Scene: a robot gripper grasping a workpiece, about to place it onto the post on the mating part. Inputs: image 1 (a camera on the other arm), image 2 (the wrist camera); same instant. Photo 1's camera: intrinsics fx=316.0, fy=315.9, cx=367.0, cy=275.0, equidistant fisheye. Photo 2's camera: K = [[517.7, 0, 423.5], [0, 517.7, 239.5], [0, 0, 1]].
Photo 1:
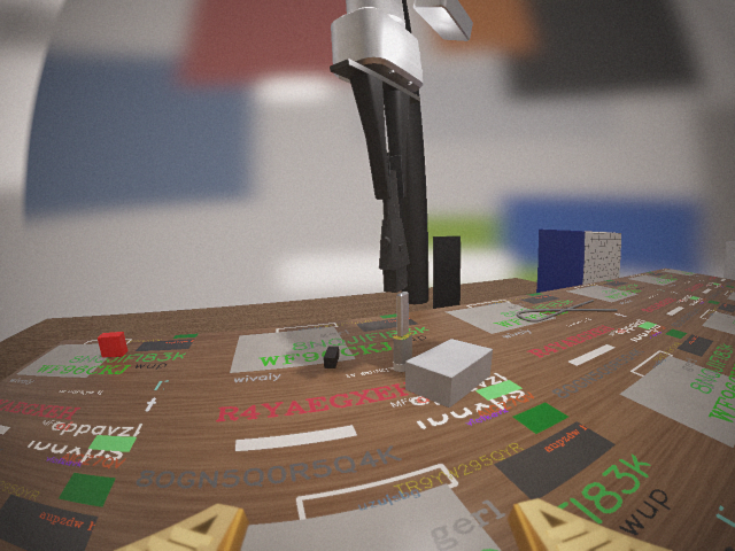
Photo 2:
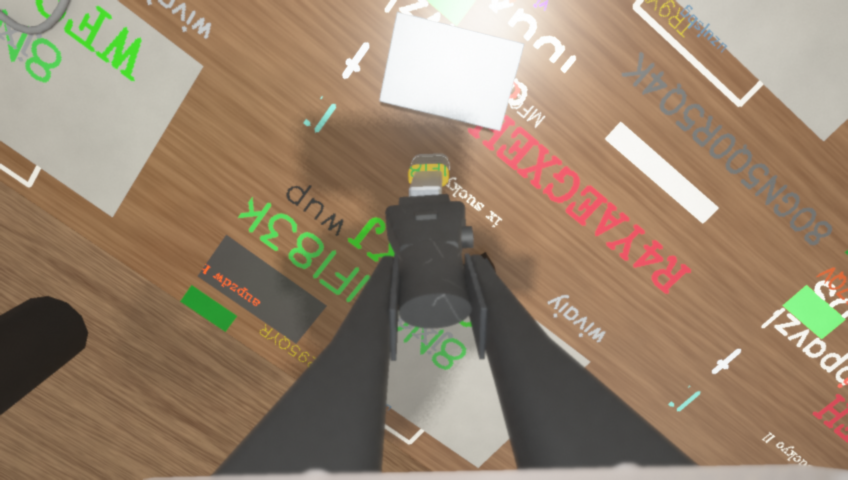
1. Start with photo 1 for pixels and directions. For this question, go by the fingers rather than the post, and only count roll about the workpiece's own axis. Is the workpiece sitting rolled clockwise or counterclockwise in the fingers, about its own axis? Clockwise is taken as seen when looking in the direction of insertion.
counterclockwise
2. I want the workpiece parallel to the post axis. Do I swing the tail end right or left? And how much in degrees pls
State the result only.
right, 2°
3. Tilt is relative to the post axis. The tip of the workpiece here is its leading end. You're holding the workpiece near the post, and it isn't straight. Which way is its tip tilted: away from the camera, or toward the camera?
away
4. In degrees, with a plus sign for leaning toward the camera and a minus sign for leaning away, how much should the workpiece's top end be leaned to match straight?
-4°
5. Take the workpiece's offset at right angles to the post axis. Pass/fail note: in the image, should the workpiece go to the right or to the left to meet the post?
To the right
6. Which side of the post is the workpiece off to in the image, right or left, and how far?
Left, 6 mm
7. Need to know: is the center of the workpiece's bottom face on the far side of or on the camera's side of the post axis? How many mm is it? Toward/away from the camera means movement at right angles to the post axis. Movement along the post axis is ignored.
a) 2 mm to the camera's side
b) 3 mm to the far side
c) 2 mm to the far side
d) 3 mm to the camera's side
b
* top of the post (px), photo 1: (402, 293)
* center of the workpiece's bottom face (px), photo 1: (395, 288)
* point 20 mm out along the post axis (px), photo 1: (402, 271)
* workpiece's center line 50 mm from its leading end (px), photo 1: (392, 235)
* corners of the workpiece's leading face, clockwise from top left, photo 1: (383, 291), (394, 285), (407, 286), (397, 292)
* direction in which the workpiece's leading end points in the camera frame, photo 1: [0.07, 0.97, 0.22]
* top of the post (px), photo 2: (425, 193)
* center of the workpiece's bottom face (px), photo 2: (424, 209)
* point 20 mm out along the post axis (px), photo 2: (422, 204)
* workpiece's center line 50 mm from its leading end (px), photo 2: (428, 243)
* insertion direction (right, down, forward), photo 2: [0.05, -0.32, 0.95]
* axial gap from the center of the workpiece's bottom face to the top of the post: 3 mm
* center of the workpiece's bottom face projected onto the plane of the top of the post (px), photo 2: (425, 207)
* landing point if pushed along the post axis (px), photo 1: (395, 292)
